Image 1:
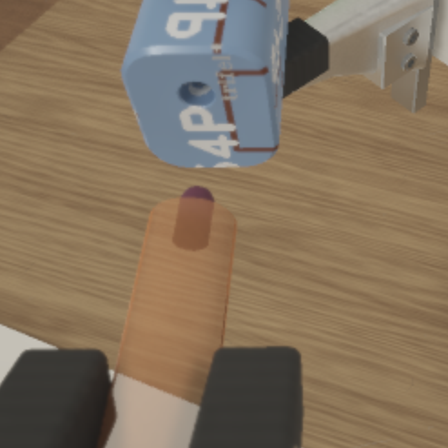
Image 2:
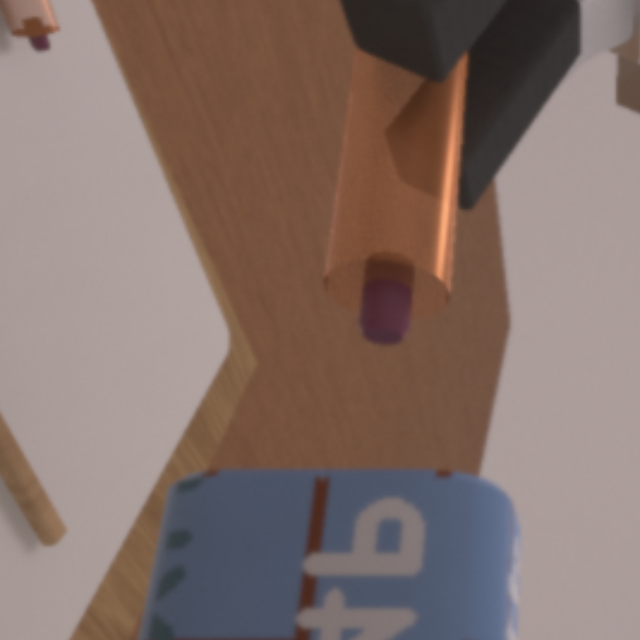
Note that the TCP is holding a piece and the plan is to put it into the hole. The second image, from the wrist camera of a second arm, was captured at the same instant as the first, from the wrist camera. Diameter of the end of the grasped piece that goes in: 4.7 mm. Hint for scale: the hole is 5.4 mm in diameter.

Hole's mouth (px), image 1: (196, 95)
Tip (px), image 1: (198, 193)
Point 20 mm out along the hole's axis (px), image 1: (175, 203)
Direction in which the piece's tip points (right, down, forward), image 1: [-0.01, -0.75, 0.66]
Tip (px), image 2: (382, 336)
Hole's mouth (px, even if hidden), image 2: (412, 506)
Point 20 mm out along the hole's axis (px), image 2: (428, 306)
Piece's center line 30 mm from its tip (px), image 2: (409, 85)
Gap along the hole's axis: 15.8 mm
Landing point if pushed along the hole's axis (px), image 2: (365, 500)
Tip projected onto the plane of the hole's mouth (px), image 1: (212, 111)

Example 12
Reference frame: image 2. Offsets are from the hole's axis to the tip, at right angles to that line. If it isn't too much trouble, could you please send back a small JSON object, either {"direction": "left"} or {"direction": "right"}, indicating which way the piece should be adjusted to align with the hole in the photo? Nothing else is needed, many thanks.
{"direction": "right"}

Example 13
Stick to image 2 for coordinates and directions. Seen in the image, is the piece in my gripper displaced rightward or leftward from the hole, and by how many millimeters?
Leftward, 4.0 mm

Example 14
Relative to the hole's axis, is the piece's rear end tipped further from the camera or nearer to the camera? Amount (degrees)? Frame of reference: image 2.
0°

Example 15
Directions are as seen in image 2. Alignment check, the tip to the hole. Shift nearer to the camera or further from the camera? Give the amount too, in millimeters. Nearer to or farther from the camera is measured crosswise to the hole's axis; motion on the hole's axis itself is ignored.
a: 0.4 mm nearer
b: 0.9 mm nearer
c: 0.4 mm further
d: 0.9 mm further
d

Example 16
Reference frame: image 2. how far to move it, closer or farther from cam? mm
farther, 0.9 mm
